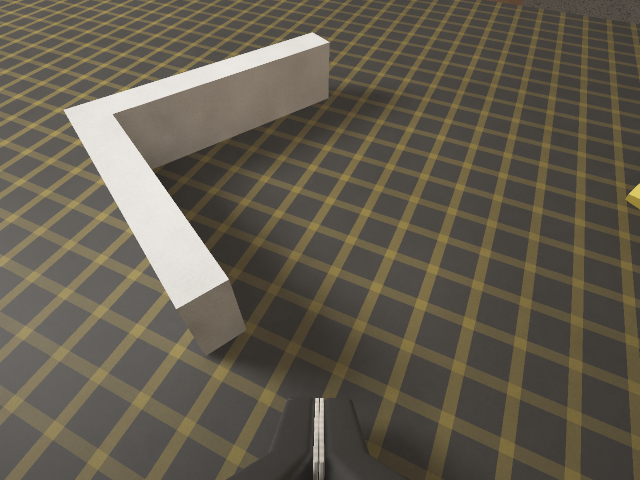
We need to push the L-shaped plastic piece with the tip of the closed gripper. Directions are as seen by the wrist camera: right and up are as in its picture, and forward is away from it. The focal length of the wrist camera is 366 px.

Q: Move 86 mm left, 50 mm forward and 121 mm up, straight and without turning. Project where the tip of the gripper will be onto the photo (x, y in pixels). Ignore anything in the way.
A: [122, 89]

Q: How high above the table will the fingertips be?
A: 43 mm

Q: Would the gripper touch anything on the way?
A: Yes

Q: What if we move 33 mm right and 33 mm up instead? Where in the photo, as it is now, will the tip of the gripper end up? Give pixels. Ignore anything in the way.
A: [430, 314]

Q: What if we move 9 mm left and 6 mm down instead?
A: [288, 445]

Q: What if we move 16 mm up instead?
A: [319, 374]
